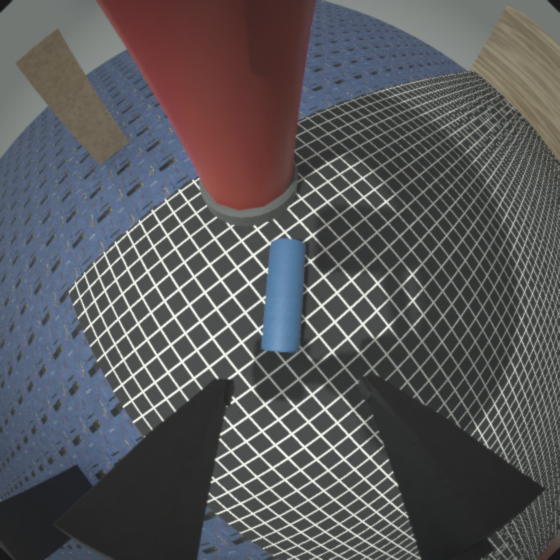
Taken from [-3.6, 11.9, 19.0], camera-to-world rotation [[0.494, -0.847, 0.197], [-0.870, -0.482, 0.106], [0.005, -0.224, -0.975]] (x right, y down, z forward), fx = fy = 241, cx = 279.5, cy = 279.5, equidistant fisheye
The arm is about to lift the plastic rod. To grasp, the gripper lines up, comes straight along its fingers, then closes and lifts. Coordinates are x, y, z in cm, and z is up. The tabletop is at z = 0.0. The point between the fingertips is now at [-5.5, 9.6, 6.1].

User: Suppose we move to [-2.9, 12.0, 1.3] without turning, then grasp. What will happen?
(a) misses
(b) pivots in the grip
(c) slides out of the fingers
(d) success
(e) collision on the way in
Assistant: d

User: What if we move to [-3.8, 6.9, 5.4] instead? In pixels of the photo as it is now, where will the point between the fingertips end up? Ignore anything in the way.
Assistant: [352, 377]

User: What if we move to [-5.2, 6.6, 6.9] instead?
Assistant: [352, 407]
